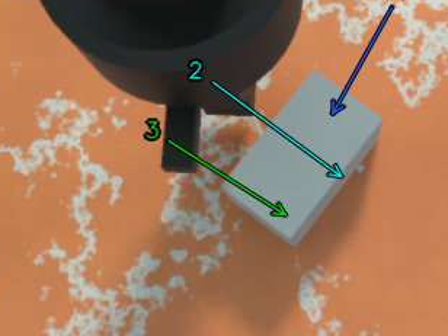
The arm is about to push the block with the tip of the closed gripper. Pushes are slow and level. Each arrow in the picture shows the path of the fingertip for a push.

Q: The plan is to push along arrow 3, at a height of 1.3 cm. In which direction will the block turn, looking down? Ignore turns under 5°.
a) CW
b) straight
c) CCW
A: c
